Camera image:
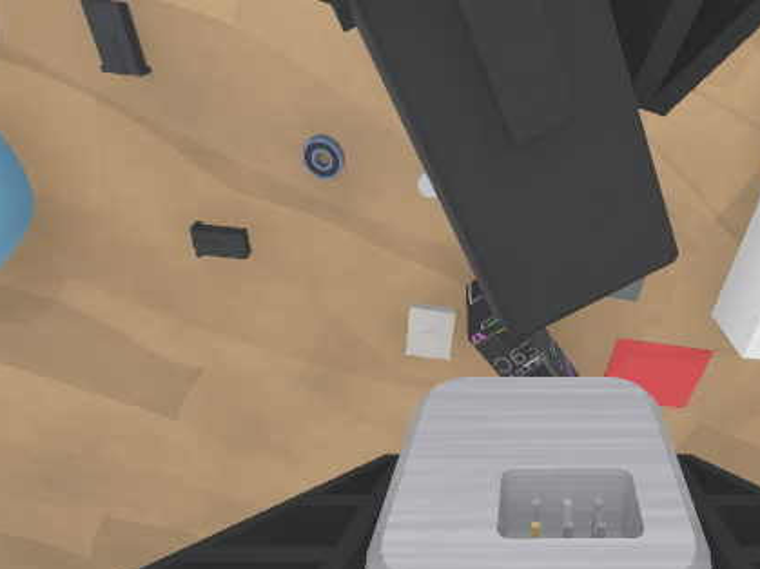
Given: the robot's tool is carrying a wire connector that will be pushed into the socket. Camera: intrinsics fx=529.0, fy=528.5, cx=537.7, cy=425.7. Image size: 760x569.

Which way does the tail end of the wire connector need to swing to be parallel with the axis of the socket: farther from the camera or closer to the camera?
closer
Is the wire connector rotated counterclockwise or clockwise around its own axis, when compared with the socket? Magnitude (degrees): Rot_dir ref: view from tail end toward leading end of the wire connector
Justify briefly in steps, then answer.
Across its leading end, its midline runs from (503, 328) to (655, 252)
Matched to the socket, that would run from (502, 321) to (663, 255)
So it's rolled about 16° counterclockwise
Answer: counterclockwise, 16 degrees
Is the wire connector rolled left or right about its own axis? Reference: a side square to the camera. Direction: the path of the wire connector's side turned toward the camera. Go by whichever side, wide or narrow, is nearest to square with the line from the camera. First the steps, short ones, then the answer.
Across its leading end, its midline runs from (503, 328) to (655, 252)
Square to the camera, that would run from (501, 322) to (662, 255)
So it's rolled about 13° right
Answer: right
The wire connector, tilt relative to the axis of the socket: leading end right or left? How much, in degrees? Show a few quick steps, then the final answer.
Leading end at (580, 289)
10 mm back along its center line: (522, 139)
If it were straight, that would be at (587, 126)
The difference has a component of 65.6 px left
At about 16.63 px/mm, that's 65.6 / 16.63 = 3.9 mm
Its tail end leans asin(3.9 / 10) = 23° that way, so its leading end points right
Answer: right, 23 degrees
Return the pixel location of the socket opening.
(568, 500)
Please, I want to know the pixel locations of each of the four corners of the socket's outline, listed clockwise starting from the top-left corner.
(501, 469), (630, 468), (646, 538), (496, 538)
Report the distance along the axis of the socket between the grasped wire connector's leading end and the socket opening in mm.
19.9 mm
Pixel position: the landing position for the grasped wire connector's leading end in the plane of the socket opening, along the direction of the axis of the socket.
(570, 499)
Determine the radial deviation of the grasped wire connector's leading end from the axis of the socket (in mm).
0.2 mm
